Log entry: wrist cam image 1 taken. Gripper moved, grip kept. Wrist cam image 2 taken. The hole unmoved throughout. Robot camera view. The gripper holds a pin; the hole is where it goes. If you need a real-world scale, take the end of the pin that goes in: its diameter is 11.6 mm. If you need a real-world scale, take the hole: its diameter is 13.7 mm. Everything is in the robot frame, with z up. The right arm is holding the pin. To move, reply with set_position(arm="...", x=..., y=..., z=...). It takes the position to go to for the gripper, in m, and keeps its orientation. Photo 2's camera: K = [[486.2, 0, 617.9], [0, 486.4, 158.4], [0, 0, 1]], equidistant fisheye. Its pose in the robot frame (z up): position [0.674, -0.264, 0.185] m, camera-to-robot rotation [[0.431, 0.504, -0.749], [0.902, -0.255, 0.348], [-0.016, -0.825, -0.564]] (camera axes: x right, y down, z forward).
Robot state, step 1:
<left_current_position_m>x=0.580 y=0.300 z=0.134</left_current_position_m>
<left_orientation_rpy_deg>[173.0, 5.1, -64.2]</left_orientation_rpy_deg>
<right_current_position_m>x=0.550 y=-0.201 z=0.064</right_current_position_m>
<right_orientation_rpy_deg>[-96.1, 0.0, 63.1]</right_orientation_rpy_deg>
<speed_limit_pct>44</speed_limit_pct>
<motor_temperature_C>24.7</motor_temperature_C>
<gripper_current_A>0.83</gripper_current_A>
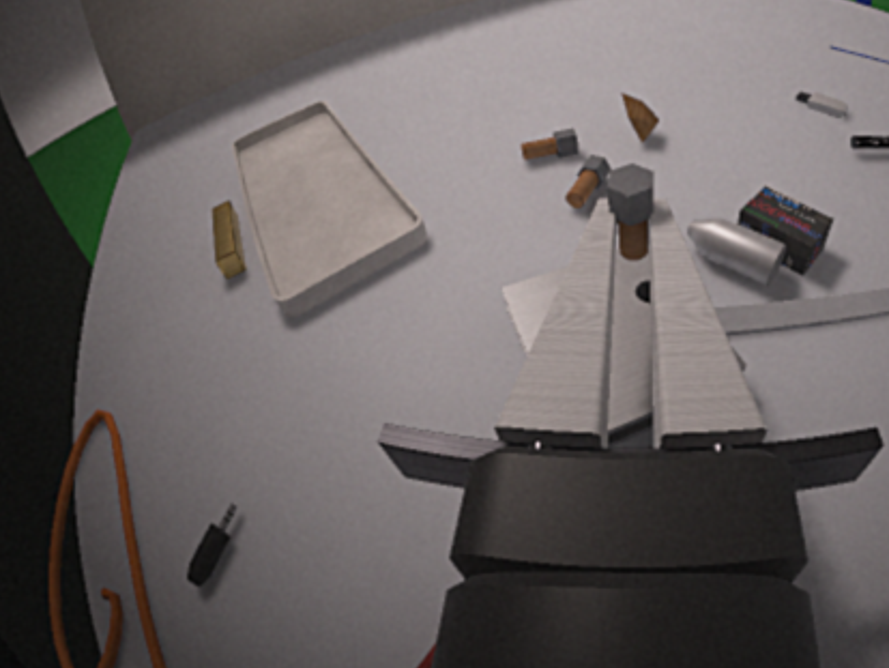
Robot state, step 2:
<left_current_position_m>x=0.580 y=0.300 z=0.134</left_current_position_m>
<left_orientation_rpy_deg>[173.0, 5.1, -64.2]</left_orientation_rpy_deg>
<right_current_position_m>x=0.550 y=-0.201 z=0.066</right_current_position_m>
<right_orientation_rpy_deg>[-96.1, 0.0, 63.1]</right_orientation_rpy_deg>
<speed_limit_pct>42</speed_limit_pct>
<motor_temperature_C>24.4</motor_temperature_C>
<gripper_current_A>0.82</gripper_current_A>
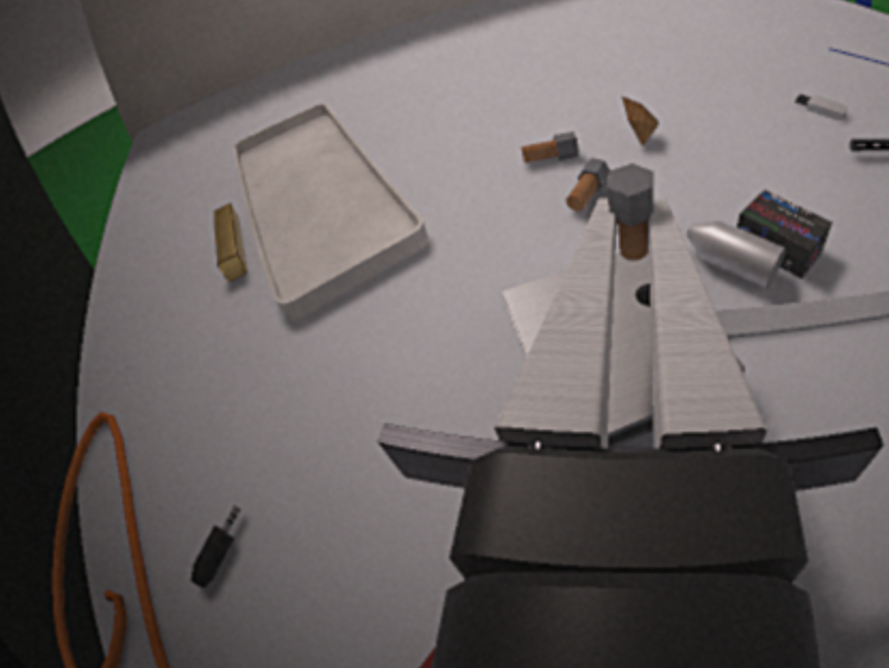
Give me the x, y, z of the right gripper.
x=0.550 y=-0.201 z=0.066

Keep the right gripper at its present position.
set_position(arm="right", x=0.550, y=-0.201, z=0.066)

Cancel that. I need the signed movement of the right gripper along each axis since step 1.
x=0.000 y=0.000 z=0.002
